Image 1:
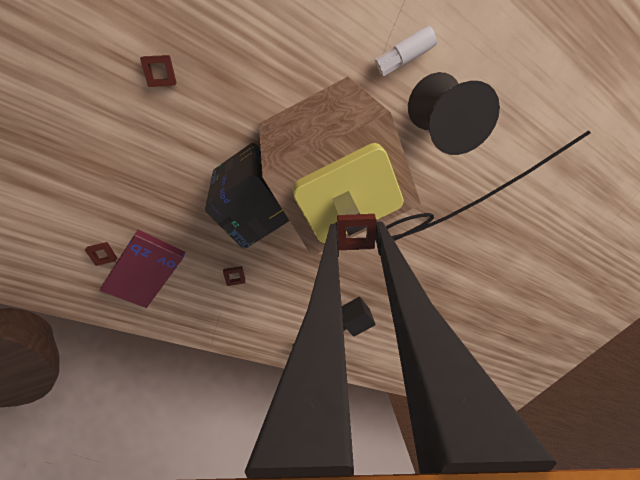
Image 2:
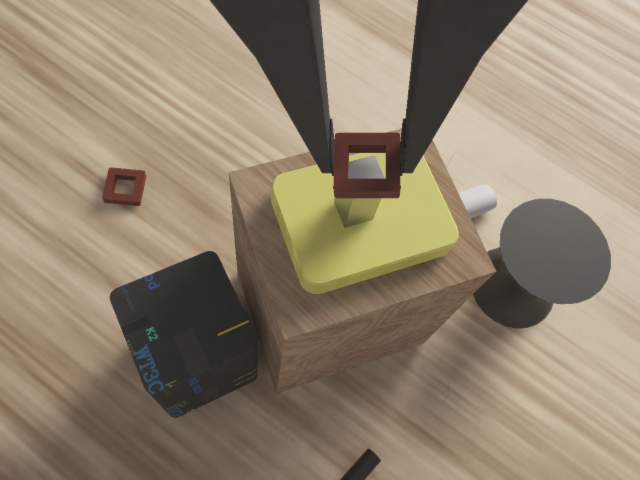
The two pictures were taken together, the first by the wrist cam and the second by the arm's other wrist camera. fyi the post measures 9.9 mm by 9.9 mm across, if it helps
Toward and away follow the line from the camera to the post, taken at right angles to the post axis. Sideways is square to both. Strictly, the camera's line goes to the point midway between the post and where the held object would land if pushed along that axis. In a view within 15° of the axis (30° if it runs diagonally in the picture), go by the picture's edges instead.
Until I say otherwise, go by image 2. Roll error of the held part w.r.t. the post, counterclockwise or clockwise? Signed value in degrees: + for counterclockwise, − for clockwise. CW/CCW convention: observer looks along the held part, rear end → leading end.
-21
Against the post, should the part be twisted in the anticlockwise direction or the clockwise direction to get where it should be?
anticlockwise
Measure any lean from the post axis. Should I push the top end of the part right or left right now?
Right
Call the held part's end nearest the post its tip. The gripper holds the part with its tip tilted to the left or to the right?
The tip is tilted to the right.
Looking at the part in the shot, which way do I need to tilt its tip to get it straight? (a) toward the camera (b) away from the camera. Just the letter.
a
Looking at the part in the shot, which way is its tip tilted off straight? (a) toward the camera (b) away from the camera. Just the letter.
b
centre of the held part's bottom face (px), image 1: (355, 229)
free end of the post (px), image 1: (354, 224)
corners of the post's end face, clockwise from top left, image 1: (341, 221), (359, 212), (366, 227), (348, 236)
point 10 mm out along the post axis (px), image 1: (359, 235)
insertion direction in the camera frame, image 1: [-0.16, -0.56, 0.82]
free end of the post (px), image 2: (365, 173)
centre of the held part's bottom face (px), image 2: (367, 169)
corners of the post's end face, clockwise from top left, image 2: (342, 163), (374, 154), (387, 183), (355, 192)
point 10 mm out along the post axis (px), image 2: (370, 154)
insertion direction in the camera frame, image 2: [-0.10, 0.40, 0.91]
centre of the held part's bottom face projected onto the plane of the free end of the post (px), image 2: (365, 175)
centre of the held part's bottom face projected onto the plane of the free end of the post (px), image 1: (354, 225)
